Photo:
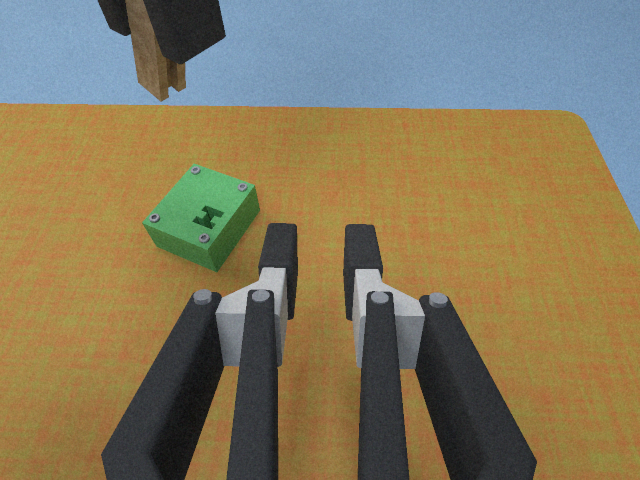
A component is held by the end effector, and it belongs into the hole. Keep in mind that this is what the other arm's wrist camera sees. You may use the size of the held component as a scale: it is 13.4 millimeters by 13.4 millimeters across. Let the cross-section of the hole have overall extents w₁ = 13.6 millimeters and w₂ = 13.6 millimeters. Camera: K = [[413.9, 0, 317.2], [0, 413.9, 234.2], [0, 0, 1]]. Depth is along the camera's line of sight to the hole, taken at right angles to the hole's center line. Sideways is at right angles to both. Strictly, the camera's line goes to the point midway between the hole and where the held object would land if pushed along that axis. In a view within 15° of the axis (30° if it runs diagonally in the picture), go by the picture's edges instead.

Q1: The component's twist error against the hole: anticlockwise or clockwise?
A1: The twist error is clockwise.
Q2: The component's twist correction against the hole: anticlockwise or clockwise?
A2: The twist correction is anticlockwise.
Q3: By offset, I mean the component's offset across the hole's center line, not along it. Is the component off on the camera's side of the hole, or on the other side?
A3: the other side
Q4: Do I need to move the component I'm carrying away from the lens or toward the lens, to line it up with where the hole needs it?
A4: I need to move it toward the lens.
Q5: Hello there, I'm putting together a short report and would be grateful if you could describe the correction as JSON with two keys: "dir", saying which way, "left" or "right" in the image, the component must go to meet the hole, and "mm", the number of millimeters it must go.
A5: {"dir": "left", "mm": 1.6}
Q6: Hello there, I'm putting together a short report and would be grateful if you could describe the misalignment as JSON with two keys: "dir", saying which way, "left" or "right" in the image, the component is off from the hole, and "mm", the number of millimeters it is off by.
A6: {"dir": "right", "mm": 1.6}
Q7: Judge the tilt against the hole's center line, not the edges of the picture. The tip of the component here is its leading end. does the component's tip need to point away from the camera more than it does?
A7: no
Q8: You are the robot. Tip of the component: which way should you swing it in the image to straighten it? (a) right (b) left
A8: a
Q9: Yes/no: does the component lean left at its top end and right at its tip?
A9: no
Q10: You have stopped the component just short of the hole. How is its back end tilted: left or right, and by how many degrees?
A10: Right, 11°
